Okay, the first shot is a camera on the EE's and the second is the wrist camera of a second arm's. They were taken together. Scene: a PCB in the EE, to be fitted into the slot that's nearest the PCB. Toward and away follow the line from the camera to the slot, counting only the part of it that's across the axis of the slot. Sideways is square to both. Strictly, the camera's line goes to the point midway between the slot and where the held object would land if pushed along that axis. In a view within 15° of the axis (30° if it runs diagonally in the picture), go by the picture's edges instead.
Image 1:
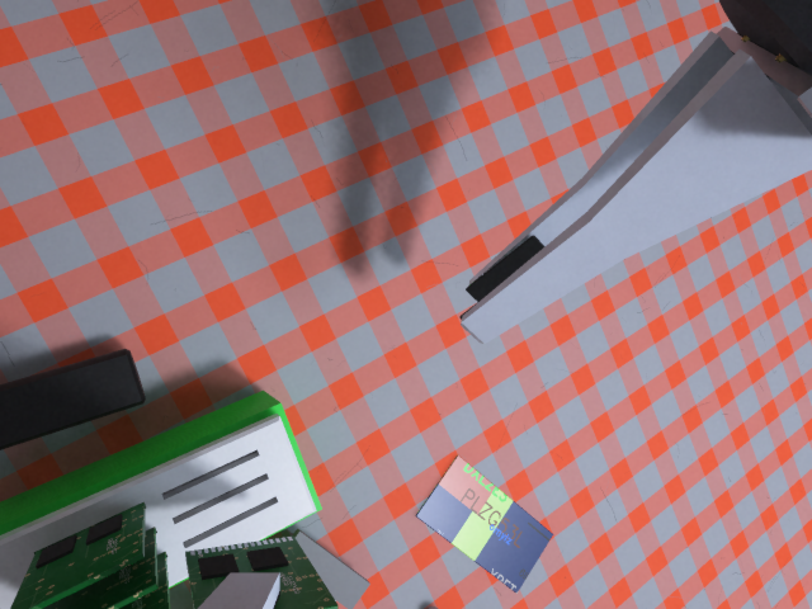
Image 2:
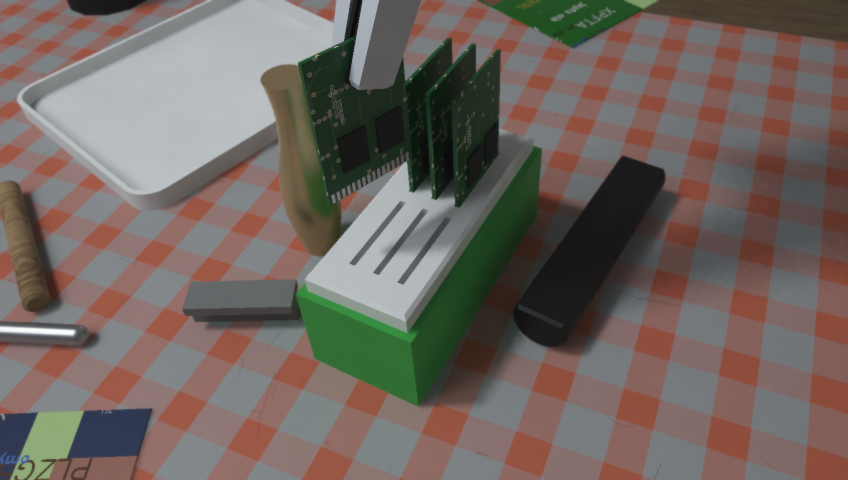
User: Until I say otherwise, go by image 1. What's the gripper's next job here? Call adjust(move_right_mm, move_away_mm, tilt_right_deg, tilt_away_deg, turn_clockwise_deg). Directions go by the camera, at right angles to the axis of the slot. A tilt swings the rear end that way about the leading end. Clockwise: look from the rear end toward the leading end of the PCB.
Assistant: adjust(0.0, 0.0, 0, 0, -21)
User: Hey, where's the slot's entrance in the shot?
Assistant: (231, 521)
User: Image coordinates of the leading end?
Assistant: (241, 545)
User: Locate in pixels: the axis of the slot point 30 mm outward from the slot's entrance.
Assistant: (244, 552)
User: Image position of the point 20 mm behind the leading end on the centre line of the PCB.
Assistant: (251, 570)
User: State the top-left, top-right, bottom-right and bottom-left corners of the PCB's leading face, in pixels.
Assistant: (185, 551), (293, 535), (293, 540), (185, 556)
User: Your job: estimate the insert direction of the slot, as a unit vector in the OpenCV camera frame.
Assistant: [-0.39, -0.01, 0.92]
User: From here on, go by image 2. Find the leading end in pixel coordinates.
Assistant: (371, 180)
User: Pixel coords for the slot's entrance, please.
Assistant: (378, 231)
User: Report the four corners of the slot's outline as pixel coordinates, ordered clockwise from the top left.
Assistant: (400, 200), (405, 202), (354, 265), (349, 263)
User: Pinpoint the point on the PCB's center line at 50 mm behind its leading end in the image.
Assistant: (351, 44)
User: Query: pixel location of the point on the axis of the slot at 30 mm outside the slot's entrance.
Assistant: (369, 166)
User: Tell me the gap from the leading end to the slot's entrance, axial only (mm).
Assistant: 24 mm
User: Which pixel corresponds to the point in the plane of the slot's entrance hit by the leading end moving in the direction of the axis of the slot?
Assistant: (378, 231)
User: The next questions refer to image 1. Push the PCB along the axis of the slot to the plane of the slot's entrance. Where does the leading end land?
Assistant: (231, 521)
